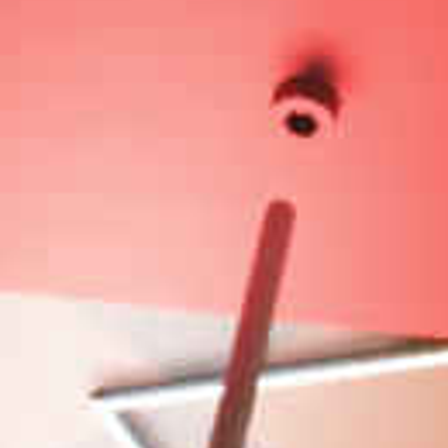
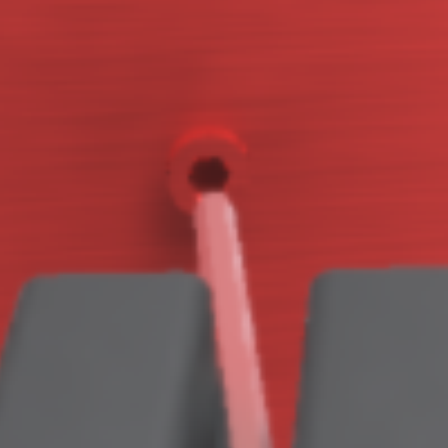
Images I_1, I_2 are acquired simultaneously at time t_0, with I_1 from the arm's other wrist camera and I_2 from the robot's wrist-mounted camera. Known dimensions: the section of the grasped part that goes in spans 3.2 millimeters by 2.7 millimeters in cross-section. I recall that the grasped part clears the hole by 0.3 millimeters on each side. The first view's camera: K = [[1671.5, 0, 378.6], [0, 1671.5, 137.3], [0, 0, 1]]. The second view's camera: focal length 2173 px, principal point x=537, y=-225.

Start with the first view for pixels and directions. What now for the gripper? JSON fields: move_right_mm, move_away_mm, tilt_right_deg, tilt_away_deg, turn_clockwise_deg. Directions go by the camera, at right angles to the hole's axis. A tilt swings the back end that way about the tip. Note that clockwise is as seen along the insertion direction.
{"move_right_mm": -0.1, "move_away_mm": -0.3, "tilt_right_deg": 0, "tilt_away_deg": 0, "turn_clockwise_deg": 0}

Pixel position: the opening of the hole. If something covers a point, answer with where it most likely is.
x=301, y=124

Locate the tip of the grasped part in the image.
x=281, y=208

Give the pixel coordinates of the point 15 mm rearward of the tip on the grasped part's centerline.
x=255, y=323

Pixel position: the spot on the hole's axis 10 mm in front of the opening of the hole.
x=285, y=191

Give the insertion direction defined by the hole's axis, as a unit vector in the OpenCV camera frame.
[0.13, -0.68, 0.72]

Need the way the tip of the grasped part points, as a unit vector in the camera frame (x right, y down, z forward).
[0.12, -0.68, 0.72]

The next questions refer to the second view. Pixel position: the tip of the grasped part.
x=213, y=209

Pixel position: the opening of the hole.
x=209, y=177

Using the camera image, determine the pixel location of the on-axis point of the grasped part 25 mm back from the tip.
x=224, y=298

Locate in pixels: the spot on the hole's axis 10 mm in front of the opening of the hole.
x=213, y=205

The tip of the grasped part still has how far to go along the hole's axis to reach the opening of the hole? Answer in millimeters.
12.1 mm

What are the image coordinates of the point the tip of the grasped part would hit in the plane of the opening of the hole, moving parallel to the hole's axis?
x=209, y=174

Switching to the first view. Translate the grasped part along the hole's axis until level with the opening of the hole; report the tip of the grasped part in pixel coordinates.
x=301, y=126

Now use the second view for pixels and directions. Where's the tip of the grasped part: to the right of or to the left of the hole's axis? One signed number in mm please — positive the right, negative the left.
0.0

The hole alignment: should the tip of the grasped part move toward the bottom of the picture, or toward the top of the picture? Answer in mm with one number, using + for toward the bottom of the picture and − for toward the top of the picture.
0.3
